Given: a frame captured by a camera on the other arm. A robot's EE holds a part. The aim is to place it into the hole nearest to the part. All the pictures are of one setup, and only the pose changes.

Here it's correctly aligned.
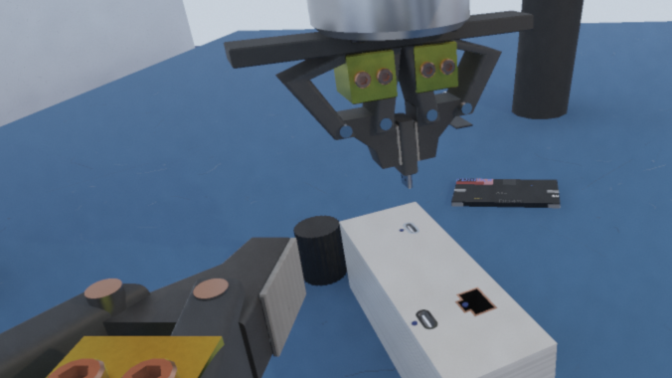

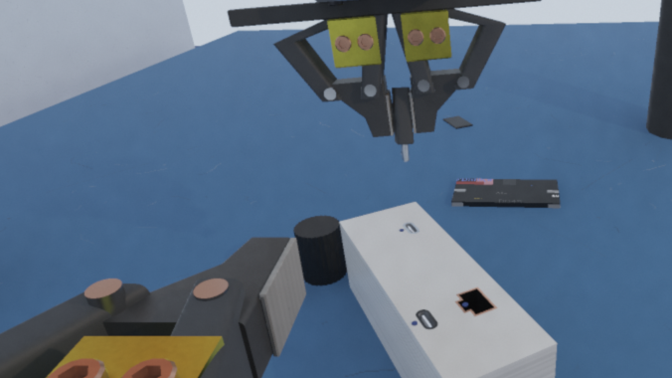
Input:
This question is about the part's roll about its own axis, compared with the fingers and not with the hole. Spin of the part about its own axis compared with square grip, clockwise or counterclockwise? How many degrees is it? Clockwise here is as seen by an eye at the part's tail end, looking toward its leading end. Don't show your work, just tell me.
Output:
10 degrees counterclockwise
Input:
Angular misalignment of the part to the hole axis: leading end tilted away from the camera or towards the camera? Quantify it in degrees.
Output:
15 degrees towards
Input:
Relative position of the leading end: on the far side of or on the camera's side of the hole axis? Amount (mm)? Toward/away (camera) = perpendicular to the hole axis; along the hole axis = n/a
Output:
3 mm to the far side
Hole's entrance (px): [411, 228]
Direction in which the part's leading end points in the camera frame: [0.04, 0.97, 0.22]

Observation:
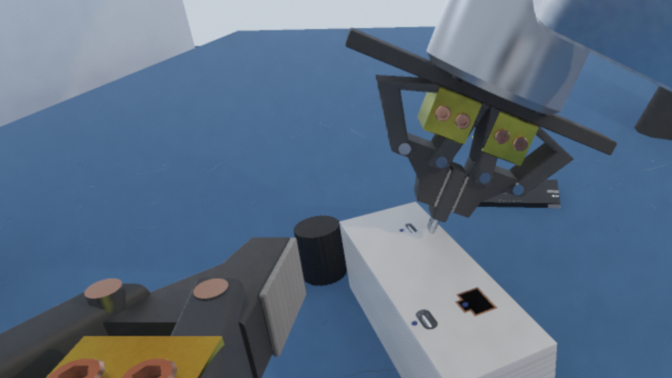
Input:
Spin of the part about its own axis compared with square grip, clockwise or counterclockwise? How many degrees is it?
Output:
0 degrees
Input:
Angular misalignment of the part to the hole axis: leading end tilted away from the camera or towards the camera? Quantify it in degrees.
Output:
7 degrees towards
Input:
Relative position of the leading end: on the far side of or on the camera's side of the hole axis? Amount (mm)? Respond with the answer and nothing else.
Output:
9 mm to the camera's side
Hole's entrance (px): [411, 228]
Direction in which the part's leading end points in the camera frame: [-0.40, 0.88, 0.27]

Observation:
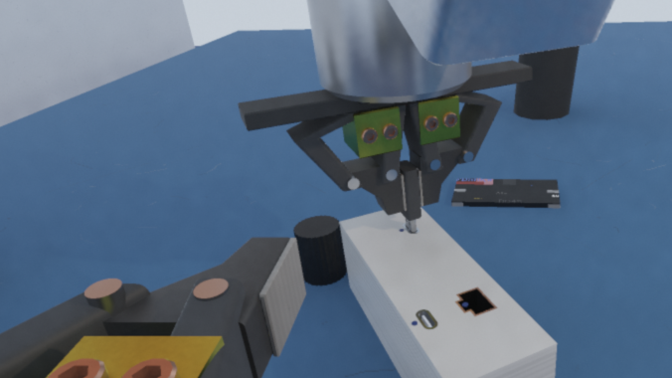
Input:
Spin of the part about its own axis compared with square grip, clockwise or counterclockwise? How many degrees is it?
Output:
0 degrees
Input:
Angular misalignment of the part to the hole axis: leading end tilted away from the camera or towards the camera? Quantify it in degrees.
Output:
0 degrees
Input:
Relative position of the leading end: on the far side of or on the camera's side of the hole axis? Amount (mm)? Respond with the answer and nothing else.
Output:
0 mm
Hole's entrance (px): [411, 228]
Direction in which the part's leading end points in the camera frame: [0.03, 0.89, 0.46]
